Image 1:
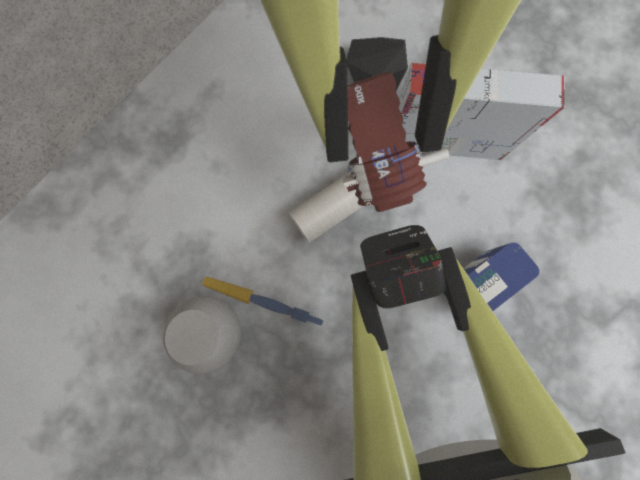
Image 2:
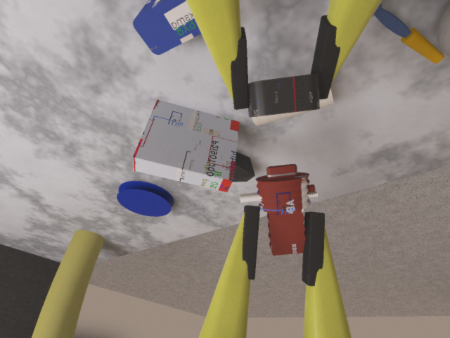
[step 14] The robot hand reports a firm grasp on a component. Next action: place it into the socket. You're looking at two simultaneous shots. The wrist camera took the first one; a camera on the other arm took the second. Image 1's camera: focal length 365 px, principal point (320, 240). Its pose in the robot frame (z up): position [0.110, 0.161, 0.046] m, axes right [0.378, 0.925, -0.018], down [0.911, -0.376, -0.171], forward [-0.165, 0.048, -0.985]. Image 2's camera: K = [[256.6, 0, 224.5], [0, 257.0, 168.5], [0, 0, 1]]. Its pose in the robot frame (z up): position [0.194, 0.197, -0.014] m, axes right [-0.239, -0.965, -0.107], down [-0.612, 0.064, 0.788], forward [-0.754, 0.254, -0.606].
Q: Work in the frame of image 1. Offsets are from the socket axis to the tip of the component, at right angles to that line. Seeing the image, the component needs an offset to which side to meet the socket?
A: The left
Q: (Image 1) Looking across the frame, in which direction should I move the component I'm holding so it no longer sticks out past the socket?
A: To the left.
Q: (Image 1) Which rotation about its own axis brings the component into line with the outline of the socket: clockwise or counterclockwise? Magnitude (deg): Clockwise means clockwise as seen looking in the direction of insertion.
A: 0°
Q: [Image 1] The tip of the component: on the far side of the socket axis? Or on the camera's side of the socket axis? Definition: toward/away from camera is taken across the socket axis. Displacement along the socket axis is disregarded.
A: Camera's side
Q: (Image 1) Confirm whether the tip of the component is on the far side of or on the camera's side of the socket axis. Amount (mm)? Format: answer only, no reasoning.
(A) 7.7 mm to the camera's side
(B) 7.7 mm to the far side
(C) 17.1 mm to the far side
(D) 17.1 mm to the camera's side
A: A
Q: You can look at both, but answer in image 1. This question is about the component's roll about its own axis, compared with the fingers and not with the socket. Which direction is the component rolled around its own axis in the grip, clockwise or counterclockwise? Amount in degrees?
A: Clockwise, 1°
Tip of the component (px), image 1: (394, 205)
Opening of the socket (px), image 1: (402, 248)
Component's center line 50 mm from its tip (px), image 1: (365, 82)
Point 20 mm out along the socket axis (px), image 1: (393, 212)
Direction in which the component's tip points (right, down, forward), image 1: [0.30, 0.82, 0.48]
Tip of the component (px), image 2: (281, 165)
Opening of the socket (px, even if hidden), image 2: (275, 114)
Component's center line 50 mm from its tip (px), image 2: (287, 249)
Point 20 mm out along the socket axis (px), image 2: (278, 150)
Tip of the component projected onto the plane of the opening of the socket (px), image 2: (277, 114)
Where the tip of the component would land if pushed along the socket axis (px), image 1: (406, 257)
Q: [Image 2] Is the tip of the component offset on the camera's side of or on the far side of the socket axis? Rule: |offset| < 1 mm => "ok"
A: Camera's side
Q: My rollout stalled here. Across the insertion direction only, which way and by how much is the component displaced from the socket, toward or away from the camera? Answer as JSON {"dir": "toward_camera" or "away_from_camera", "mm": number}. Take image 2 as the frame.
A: {"dir": "toward_camera", "mm": 7.7}
